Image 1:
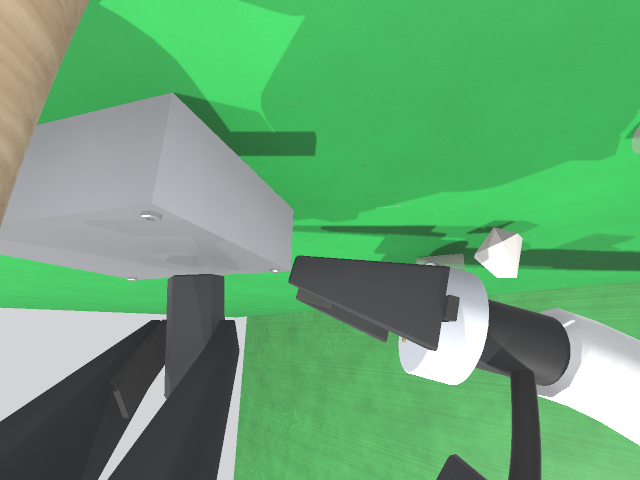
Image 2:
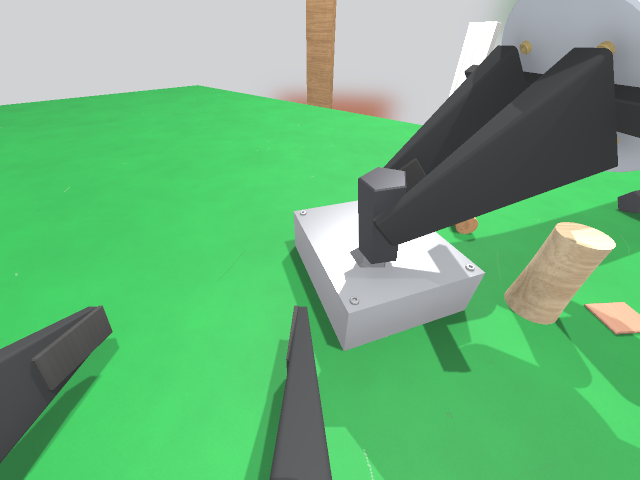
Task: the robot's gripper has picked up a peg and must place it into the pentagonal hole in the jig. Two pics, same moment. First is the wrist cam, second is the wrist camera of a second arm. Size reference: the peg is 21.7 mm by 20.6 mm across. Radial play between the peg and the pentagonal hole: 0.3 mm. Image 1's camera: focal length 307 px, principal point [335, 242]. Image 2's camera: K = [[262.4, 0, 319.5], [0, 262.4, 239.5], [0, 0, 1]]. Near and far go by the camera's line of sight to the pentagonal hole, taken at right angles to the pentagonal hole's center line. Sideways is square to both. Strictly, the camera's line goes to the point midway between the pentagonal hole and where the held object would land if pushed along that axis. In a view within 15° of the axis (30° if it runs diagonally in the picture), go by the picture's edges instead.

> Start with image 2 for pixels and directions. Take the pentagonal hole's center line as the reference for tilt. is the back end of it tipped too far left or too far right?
left
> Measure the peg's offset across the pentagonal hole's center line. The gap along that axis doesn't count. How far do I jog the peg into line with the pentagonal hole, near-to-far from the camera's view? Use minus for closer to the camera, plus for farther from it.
+2.6 mm
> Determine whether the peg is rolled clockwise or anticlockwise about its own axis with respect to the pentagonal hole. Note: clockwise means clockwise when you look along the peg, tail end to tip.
Anticlockwise
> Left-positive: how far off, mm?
-4.8 mm
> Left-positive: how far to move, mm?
4.8 mm
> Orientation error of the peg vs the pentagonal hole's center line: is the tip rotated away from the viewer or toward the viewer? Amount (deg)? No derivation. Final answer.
Away, 6°
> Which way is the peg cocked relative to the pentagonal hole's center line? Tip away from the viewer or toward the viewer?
Away
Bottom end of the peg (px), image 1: [195, 276]
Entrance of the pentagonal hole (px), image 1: [191, 261]
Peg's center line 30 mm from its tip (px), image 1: [194, 354]
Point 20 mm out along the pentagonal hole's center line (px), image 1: [185, 310]
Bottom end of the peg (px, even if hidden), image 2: [379, 251]
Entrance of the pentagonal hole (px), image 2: [369, 256]
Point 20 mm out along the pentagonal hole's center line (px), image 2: [374, 227]
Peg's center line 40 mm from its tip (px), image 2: [383, 187]
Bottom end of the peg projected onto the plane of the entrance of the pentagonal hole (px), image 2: [377, 260]
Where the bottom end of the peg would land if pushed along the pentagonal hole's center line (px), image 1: [197, 259]
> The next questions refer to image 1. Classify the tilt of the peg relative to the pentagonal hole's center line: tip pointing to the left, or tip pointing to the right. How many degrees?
Left, 6°
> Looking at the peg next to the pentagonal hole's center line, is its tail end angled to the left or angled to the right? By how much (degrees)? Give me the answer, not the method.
Right, 6°
